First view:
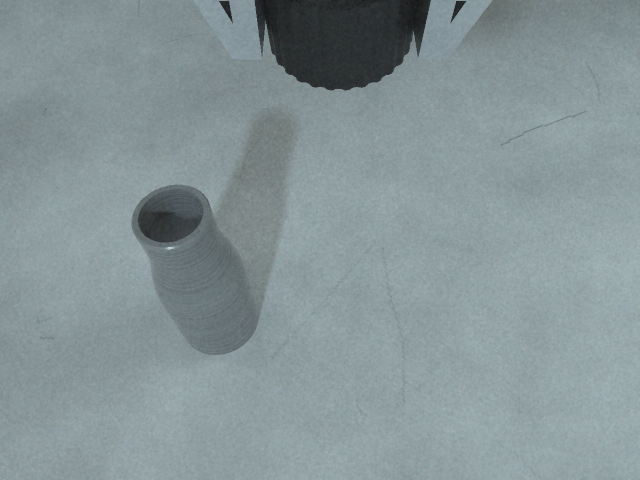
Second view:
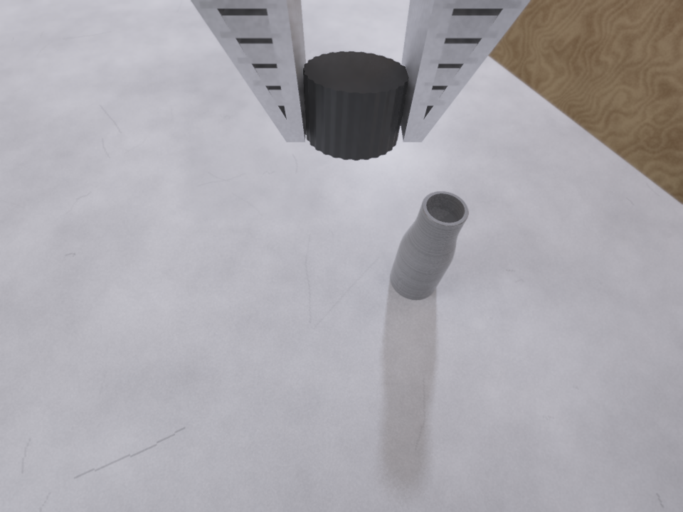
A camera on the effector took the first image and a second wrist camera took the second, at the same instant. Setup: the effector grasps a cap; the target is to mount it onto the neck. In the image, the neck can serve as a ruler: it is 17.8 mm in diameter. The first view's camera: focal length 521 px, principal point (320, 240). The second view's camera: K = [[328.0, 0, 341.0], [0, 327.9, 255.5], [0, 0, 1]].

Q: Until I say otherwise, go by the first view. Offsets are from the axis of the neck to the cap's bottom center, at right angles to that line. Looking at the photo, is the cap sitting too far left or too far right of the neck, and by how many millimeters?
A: Too far right, 39.1 mm
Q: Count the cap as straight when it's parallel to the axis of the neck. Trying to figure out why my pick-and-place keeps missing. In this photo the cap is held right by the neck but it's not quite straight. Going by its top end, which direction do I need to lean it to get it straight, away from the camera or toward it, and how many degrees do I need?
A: Away from the camera, 8°
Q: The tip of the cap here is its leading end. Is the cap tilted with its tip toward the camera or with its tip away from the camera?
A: It's tilted 8° with its tip away from the camera.
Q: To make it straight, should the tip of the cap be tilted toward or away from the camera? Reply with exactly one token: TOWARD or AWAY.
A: TOWARD
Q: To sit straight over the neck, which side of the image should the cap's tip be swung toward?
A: Left
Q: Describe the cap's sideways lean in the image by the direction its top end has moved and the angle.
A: Left, 3°
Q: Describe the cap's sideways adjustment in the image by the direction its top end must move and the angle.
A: Right, 3°
